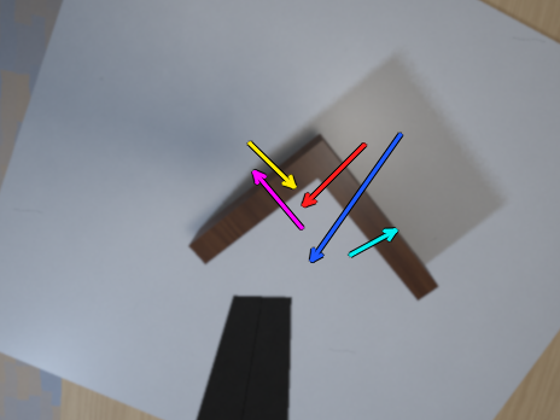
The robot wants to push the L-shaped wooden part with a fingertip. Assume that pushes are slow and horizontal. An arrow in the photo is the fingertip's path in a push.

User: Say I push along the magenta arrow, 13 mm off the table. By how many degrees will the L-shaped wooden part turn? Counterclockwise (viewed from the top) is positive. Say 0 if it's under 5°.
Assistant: -13
